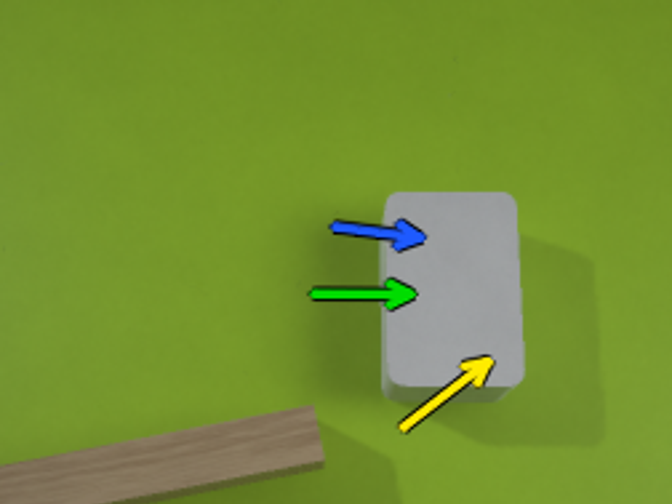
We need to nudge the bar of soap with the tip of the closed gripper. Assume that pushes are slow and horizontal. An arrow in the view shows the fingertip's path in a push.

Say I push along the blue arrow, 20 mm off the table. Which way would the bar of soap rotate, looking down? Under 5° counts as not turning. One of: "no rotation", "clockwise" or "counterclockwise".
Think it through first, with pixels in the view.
The push goes from [335, 226] to [419, 237].
In the view, it goes mostly right.
The center of mass is at [447, 298]. Projected to the push's height, it's at [451, 290].
The push's line passes above the center of mass.
Pushing right, above the center of mass, turns it clockwise.
Answer: clockwise
